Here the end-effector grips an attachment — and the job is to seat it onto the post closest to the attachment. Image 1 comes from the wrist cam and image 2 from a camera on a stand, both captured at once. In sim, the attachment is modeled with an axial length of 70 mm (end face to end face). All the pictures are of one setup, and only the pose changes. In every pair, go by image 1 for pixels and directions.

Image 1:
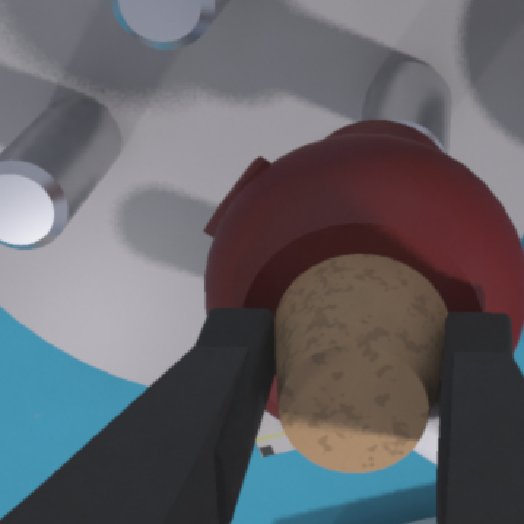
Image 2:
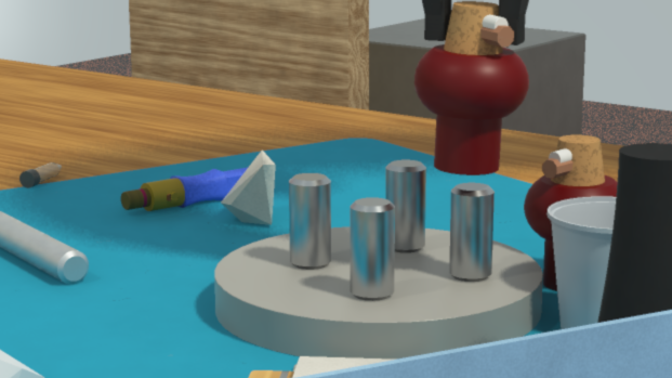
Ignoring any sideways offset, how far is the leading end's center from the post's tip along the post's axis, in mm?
8 mm

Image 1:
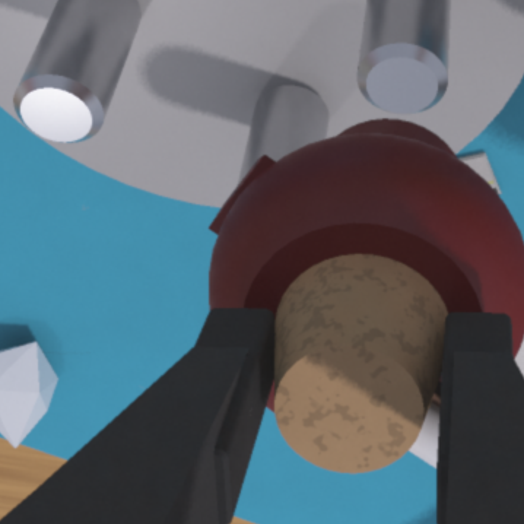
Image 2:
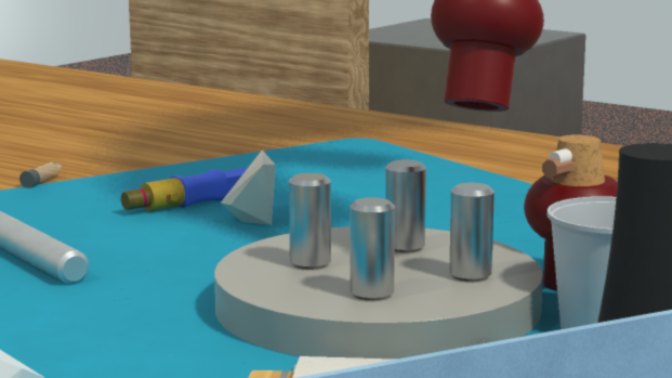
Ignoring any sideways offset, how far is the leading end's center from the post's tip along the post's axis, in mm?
35 mm

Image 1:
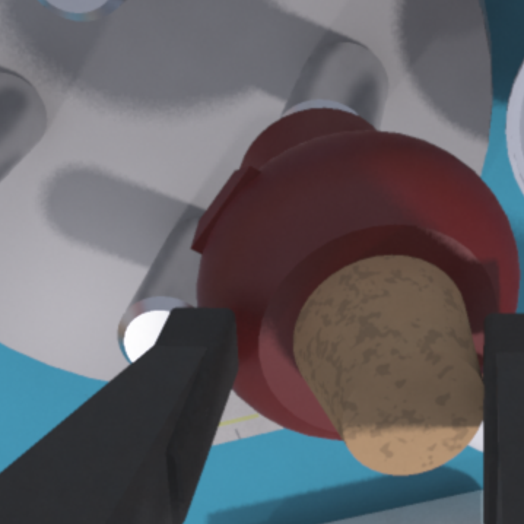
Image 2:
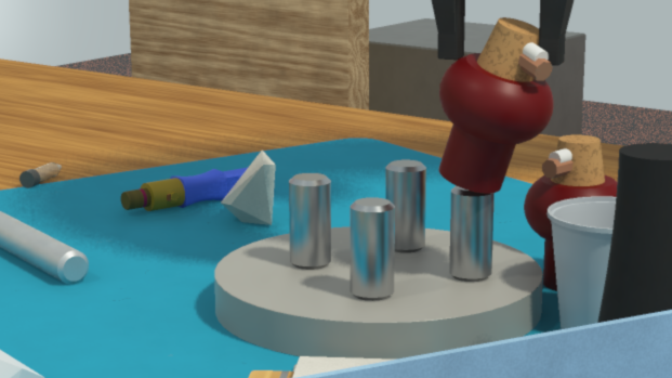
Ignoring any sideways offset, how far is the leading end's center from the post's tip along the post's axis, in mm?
4 mm

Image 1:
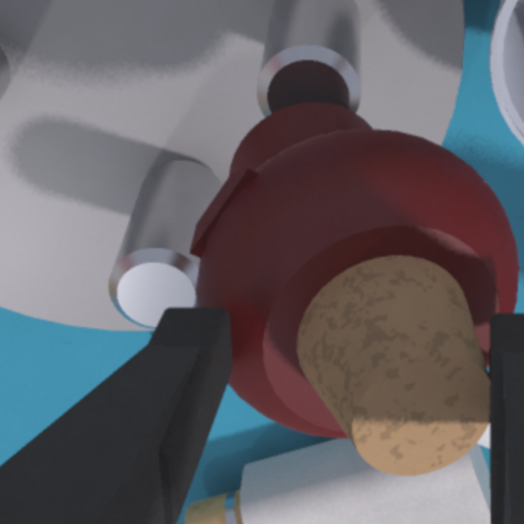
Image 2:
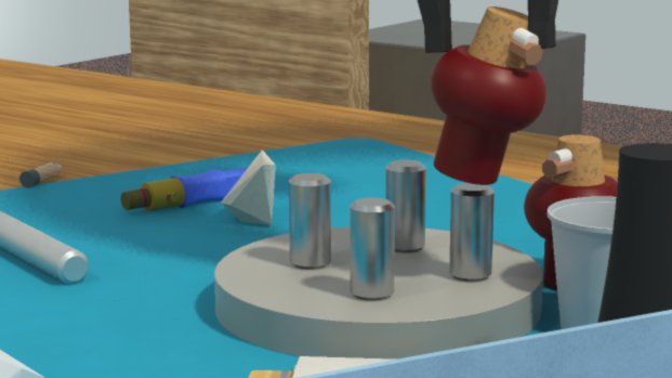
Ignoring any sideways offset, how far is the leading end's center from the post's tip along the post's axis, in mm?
9 mm
